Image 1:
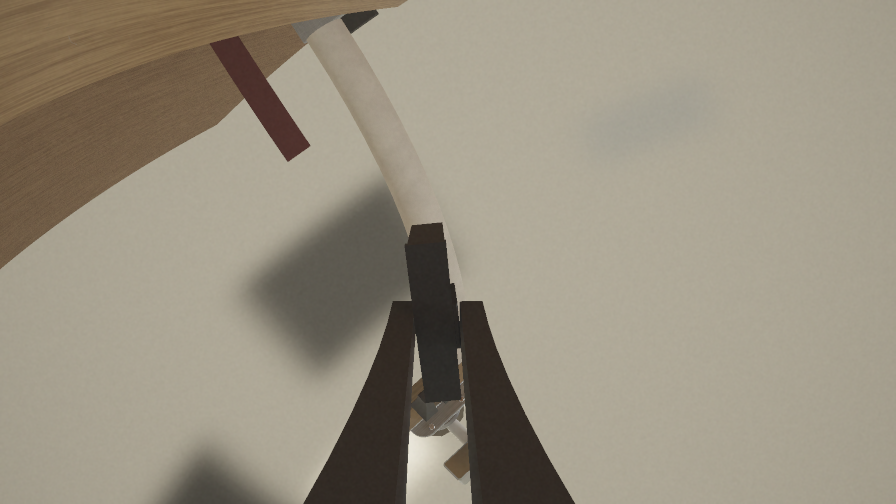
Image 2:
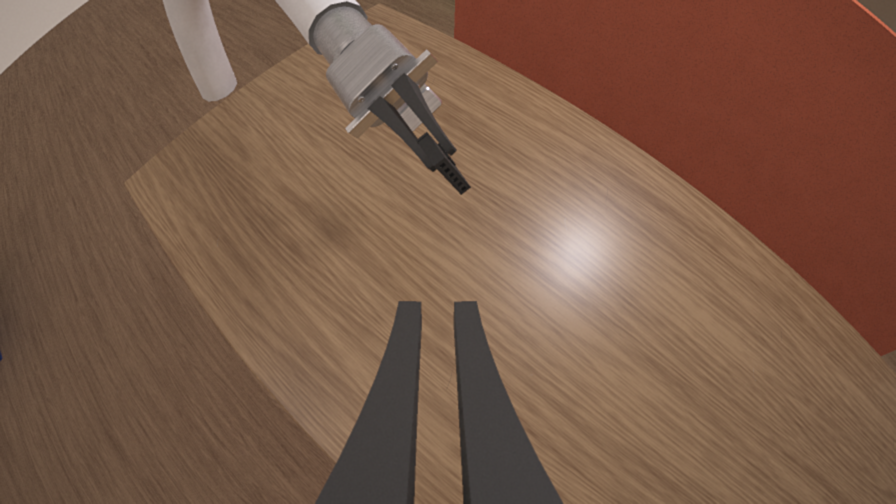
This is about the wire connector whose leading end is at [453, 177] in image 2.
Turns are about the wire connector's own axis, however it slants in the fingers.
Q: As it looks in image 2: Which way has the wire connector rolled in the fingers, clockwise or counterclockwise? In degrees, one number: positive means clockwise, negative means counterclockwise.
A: 6
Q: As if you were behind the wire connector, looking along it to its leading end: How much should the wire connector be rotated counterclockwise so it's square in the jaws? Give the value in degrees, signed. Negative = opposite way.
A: -6
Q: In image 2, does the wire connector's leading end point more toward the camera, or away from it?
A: toward
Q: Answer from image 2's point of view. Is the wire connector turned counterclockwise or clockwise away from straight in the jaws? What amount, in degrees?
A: clockwise, 6°
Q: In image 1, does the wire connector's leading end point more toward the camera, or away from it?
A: away
